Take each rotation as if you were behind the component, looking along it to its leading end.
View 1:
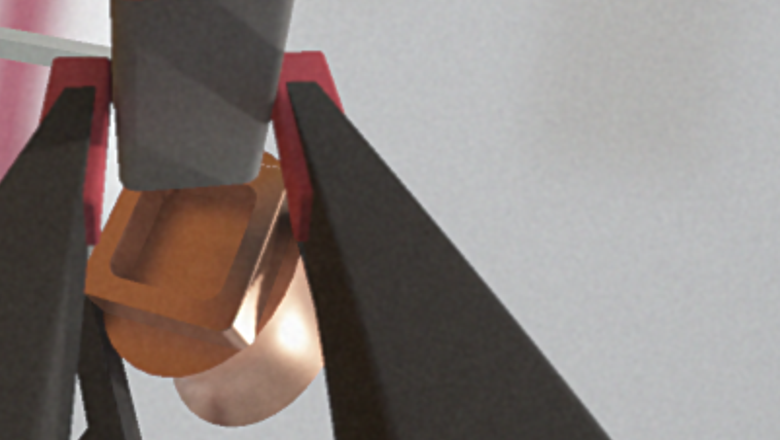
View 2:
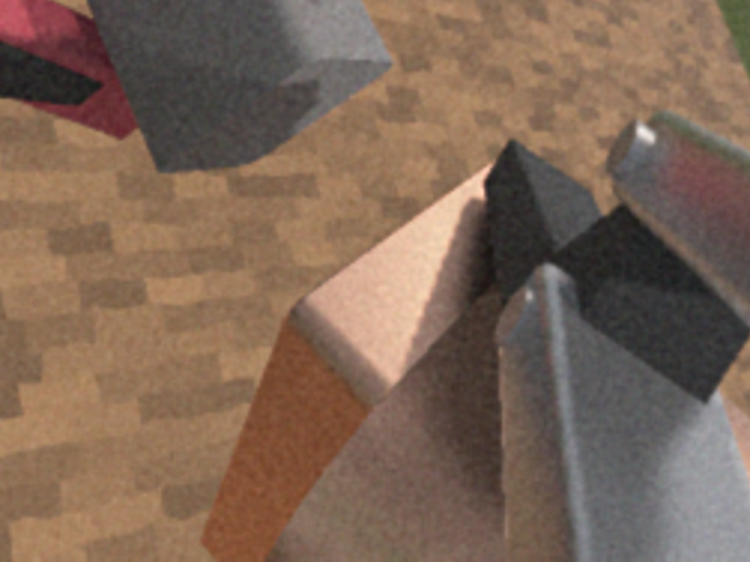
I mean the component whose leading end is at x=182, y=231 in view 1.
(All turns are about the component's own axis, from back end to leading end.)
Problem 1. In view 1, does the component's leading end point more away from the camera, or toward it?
toward

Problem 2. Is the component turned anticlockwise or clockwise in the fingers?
anticlockwise
